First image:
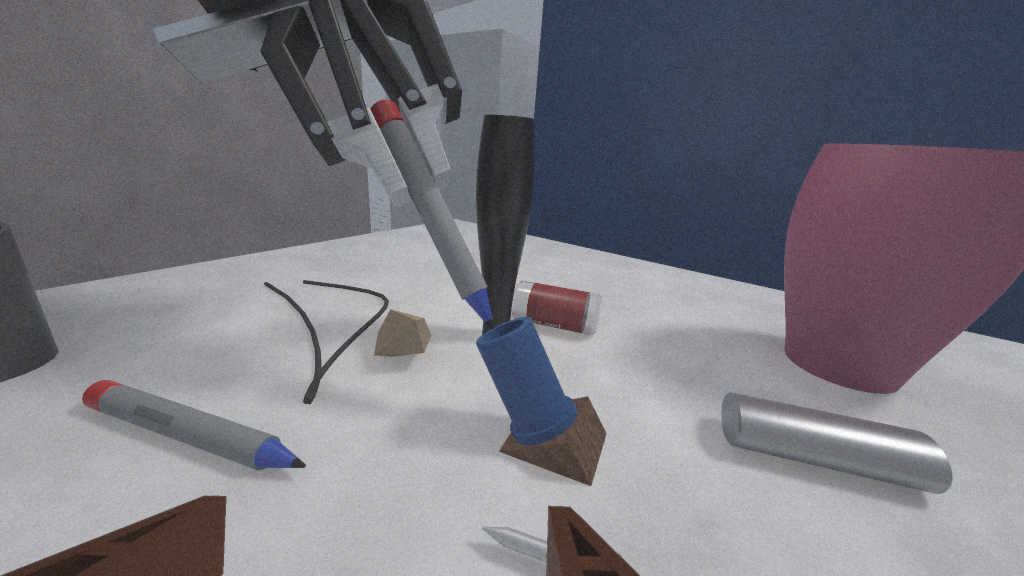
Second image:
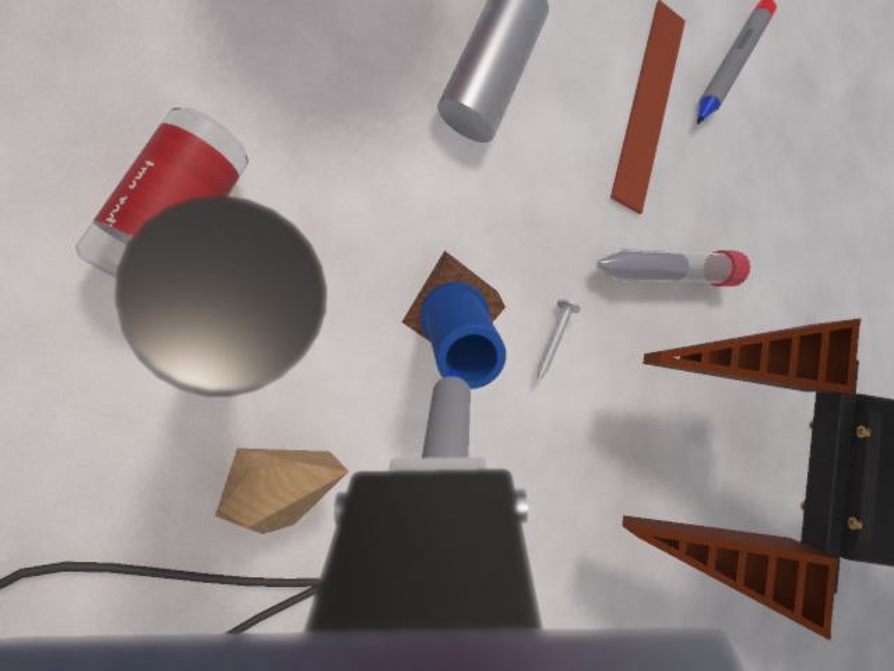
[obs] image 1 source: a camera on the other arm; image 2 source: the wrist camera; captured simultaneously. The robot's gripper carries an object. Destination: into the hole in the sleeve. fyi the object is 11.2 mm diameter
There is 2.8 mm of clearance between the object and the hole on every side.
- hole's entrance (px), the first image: (503,329)
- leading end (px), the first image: (492,329)
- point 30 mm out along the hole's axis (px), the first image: (470,257)
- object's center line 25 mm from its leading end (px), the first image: (464,272)
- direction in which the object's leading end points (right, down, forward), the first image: [0.45, 0.89, -0.05]
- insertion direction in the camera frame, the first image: [0.40, 0.91, 0.13]
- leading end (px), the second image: (454,368)
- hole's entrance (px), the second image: (471,358)
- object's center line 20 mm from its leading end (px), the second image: (450,400)
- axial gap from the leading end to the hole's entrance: 0.7 mm
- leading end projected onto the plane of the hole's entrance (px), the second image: (453,367)
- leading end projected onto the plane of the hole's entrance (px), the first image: (493,330)
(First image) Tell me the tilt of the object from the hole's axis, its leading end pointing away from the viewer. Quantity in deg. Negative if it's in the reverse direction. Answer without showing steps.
-10
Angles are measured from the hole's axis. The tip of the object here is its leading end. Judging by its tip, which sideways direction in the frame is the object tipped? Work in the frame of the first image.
Right
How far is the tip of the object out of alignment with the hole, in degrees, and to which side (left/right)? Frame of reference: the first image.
2 degrees, right
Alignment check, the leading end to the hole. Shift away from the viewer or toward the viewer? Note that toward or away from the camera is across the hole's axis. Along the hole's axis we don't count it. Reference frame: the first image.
toward
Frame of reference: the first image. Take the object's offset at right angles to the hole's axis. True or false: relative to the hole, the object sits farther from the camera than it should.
True
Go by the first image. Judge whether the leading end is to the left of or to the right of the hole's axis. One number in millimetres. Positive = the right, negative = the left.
-3.4
